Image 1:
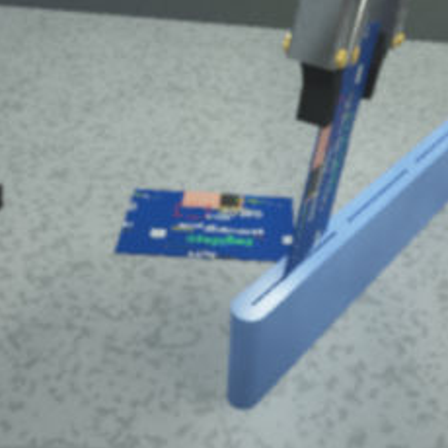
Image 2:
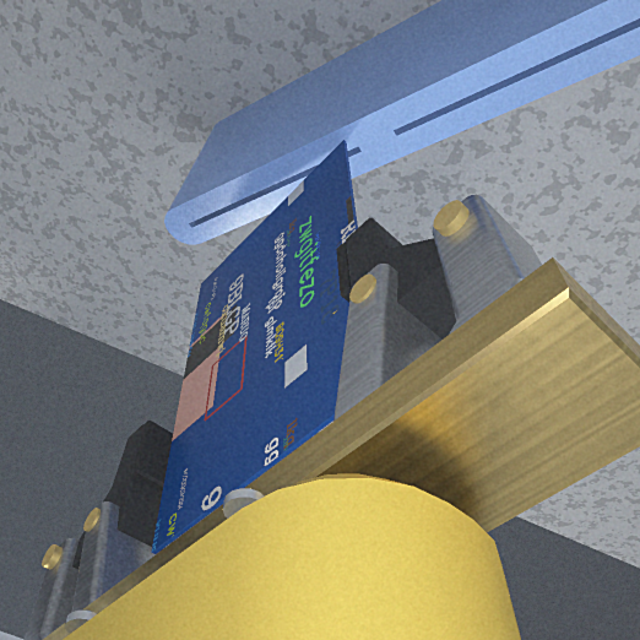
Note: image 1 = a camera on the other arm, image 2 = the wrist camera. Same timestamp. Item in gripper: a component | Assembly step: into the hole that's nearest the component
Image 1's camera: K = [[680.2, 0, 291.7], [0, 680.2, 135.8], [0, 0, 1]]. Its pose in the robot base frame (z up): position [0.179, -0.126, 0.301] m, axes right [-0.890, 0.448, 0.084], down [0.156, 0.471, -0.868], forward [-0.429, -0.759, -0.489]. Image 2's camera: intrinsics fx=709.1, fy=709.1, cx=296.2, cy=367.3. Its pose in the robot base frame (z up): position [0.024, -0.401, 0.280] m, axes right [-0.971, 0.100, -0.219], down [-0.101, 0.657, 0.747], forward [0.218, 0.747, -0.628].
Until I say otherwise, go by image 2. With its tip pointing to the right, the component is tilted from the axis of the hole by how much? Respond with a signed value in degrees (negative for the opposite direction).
-8
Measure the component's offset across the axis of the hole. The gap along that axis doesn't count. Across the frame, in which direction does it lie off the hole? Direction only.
right
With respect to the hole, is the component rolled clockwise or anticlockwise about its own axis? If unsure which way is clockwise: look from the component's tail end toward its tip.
anticlockwise
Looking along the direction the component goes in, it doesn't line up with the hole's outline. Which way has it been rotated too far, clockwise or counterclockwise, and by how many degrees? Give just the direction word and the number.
counterclockwise 15
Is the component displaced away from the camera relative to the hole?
Yes
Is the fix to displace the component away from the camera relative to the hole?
No
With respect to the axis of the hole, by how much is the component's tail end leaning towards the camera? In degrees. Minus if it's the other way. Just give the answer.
14
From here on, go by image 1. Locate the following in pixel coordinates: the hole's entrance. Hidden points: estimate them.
[297, 265]
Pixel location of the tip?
[306, 253]
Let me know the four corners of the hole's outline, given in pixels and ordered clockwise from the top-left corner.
[251, 303], [333, 232], [336, 233], [255, 305]
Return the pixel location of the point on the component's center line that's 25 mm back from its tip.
[322, 191]
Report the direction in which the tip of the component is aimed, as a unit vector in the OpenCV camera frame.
[-0.22, 0.94, 0.26]
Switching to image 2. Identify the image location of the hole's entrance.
[268, 190]
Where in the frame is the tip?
[268, 217]
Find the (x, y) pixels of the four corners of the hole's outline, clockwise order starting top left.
[190, 222], [355, 147], [358, 152], [194, 226]
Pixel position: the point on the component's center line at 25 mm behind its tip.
[265, 271]
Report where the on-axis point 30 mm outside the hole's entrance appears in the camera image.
[236, 267]
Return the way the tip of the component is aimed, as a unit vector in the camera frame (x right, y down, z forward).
[0.00, -0.64, 0.76]
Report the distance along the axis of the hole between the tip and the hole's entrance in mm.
7.4 mm
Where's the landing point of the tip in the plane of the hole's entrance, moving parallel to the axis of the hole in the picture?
[275, 199]
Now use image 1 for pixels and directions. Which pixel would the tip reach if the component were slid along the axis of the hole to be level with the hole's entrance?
[304, 269]
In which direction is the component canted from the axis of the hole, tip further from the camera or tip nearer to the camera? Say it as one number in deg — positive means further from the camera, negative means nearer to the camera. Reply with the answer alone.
-14
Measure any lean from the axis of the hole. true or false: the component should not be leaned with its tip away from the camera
false
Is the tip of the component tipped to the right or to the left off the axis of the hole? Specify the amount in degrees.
7° left
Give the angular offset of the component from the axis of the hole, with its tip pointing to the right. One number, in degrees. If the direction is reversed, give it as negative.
-7
